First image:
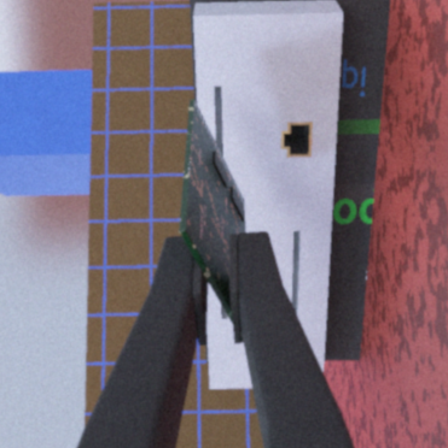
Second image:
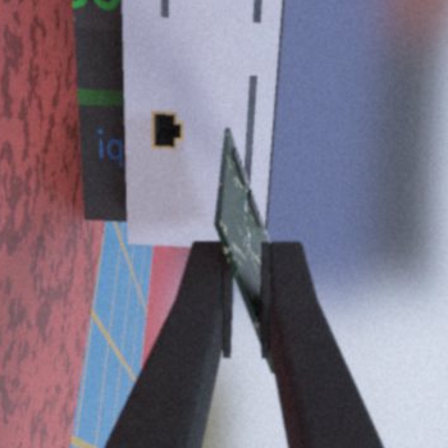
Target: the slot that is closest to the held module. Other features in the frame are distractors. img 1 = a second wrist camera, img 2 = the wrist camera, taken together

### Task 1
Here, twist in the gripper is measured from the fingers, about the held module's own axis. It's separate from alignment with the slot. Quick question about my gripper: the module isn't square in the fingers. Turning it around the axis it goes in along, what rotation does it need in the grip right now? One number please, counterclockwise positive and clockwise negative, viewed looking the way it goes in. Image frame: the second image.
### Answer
-19°
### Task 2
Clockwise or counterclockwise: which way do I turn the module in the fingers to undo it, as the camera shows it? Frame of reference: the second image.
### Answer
clockwise
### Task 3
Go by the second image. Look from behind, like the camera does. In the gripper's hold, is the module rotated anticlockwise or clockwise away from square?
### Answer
It's rotated anticlockwise by 19 degrees.
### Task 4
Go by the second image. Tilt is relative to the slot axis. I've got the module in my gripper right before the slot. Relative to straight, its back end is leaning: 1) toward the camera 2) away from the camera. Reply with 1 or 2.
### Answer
1
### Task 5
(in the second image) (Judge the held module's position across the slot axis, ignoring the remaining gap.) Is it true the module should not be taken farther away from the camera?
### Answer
Yes
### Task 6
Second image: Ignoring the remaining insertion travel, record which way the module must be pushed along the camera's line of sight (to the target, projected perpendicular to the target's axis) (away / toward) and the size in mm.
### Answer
Toward, 7 mm
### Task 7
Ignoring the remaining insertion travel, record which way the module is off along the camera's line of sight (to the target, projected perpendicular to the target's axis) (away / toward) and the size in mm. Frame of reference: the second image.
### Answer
Away, 7 mm
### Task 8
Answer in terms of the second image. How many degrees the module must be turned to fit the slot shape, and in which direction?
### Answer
21° clockwise
